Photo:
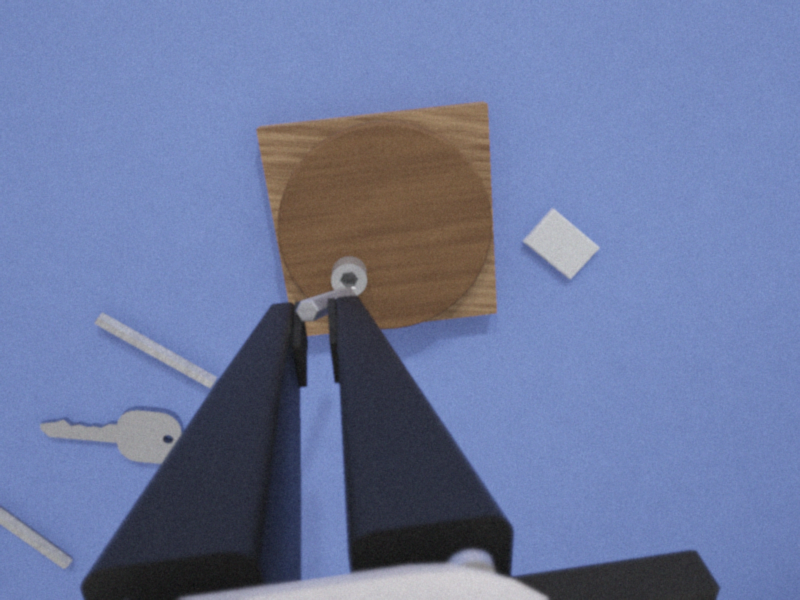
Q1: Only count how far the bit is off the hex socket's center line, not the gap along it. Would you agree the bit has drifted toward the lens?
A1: Yes

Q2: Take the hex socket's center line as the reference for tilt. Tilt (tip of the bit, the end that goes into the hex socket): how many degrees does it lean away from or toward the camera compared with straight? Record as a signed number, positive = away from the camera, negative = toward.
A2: 17.9°

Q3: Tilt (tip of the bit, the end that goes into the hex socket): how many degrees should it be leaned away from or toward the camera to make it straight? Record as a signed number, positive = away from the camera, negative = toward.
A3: -17.9°

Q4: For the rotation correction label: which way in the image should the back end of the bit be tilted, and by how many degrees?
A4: Right, 10.8°
